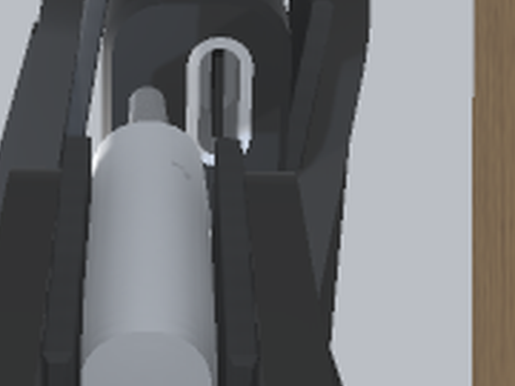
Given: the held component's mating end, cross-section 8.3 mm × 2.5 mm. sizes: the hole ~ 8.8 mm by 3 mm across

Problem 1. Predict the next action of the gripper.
Swing the held component's back end 2° nearer to the camera, pivoting on its tip. Twist it 8° clockwise, as seen from its back end. Move the held component 4.9 mm to the right and 1.9 mm nearer to the camera. Then guide it straight in.
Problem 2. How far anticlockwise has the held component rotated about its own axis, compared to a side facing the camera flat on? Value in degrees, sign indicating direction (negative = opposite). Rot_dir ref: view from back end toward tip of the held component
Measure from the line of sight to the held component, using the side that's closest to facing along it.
8
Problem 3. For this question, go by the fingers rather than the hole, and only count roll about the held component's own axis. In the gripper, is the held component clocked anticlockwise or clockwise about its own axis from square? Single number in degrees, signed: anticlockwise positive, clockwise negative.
8
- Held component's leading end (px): (152, 134)
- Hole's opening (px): (219, 102)
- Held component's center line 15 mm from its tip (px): (151, 255)
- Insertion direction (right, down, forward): [0.01, -0.38, 0.92]
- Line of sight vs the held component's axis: 31°
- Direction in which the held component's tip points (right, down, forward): [0.00, -0.42, 0.91]
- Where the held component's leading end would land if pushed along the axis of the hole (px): (152, 126)
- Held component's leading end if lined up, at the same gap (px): (219, 110)
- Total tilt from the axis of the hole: 2°
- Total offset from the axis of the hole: 5.3 mm
